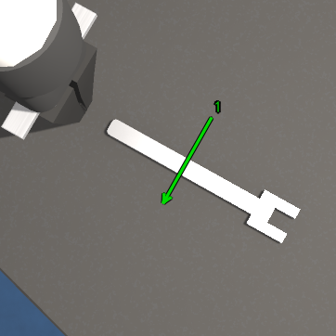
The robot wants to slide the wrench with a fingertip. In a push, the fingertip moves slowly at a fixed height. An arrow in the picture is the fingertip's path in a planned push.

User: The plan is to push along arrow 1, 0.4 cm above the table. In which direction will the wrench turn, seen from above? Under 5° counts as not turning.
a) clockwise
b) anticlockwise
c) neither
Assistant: b
